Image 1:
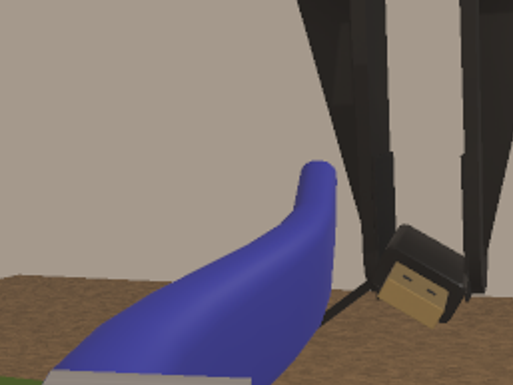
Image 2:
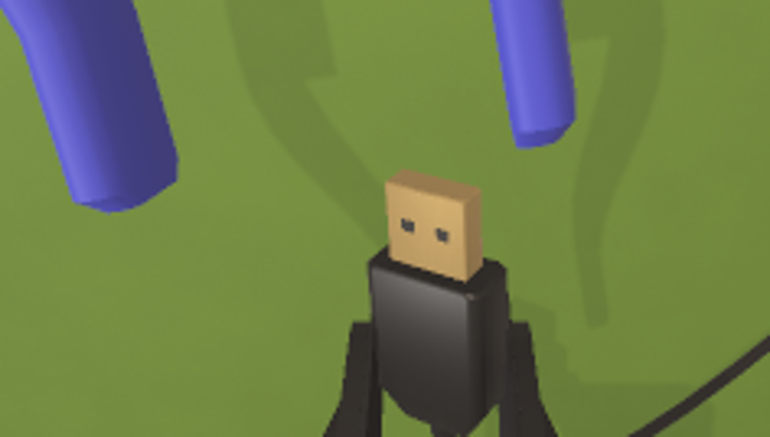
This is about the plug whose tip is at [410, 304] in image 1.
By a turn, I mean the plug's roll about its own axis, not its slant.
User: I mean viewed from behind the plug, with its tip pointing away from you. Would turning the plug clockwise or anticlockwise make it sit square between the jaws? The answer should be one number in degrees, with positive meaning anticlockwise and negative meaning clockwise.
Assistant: -31
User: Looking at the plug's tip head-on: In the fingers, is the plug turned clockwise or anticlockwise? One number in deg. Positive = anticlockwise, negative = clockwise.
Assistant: -31
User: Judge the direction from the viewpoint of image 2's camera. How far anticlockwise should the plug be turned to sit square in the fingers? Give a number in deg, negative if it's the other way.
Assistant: 31
